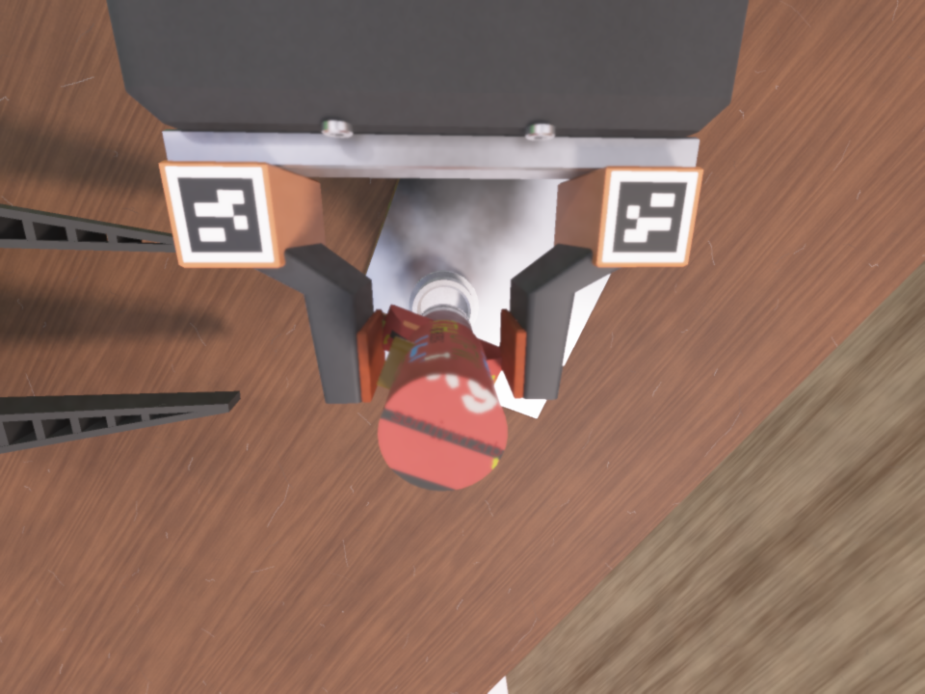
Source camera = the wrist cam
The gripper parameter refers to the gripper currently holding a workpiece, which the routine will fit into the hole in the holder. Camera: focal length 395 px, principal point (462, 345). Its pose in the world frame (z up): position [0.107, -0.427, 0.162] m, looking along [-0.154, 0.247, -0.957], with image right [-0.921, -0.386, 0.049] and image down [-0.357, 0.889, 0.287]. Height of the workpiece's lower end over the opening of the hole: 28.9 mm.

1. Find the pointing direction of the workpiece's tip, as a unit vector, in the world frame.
[-0.01, 0.01, -1.00]
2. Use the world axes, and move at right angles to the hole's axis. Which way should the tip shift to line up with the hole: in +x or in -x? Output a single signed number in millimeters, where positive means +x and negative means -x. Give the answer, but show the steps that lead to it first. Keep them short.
Move right ≈ 0.3 mm, along [-0.92, -0.39, 0.00]
Move down in the image ≈ 0.5 mm, along [-0.39, 0.92, 0.00]
x: 0.3 × -0.92 + 0.5 × -0.39 = -0.5 mm
=> -0.5
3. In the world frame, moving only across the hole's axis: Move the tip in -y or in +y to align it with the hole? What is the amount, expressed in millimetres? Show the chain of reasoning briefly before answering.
Move right ≈ 0.3 mm, along [-0.92, -0.39, 0.00]
Move down in the image ≈ 0.5 mm, along [-0.39, 0.92, 0.00]
y: 0.3 × -0.39 + 0.5 × 0.92 = 0.3 mm
=> +y, 0.3 mm
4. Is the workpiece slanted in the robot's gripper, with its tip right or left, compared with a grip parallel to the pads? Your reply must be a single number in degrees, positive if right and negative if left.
0
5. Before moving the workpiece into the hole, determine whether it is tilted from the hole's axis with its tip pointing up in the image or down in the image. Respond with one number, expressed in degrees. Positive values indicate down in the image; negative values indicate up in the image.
1
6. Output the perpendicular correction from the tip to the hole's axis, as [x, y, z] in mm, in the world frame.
[-0.5, 0.3, 0.0]
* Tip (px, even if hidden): (443, 330)
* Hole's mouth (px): (444, 311)
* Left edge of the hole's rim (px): (419, 312)
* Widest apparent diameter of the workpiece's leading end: 50 px
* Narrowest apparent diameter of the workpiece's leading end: 48 px
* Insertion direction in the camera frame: [-0.05, -0.29, 0.96]
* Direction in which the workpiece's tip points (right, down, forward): [-0.04, -0.28, 0.96]
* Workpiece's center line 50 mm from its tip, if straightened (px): (444, 399)
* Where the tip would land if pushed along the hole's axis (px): (443, 310)
